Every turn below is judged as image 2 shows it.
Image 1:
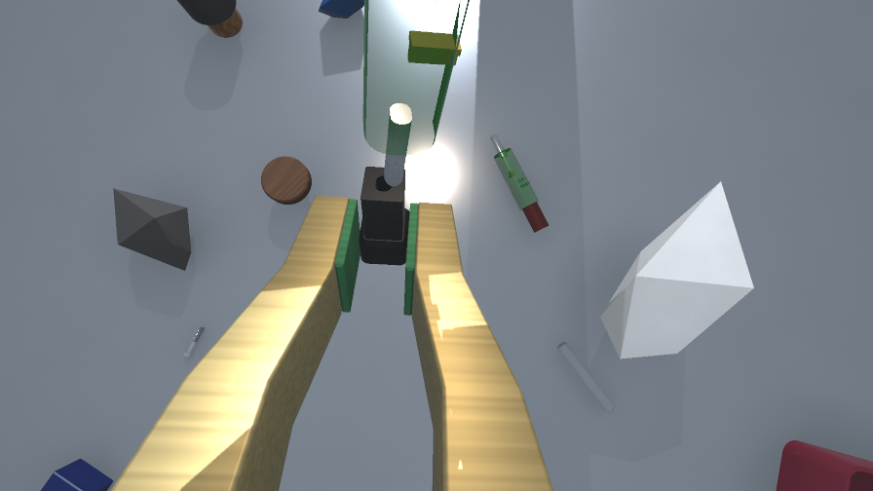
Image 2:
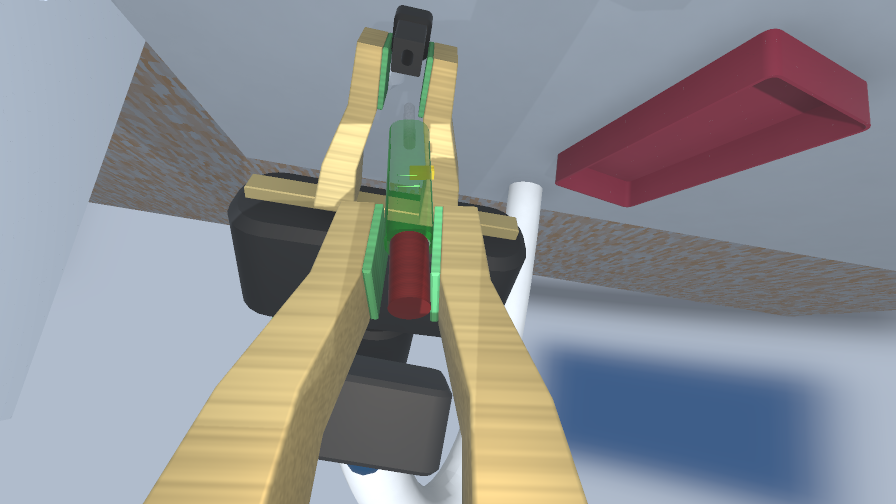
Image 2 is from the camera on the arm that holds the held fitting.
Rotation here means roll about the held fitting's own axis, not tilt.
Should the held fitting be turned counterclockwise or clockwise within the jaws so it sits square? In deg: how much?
0°
